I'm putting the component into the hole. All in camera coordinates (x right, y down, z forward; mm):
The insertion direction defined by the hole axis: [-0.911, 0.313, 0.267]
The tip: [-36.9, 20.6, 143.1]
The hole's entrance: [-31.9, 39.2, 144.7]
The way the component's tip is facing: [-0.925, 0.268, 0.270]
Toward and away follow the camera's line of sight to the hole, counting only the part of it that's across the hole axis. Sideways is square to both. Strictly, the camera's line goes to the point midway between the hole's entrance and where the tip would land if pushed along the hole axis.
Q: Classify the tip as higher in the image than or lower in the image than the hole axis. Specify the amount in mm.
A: higher, 18.8 mm

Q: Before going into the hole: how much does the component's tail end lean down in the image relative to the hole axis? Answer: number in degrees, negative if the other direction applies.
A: +3

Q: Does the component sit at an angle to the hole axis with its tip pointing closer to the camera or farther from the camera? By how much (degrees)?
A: 0°

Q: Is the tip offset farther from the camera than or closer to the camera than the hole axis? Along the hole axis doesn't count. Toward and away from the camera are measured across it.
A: closer
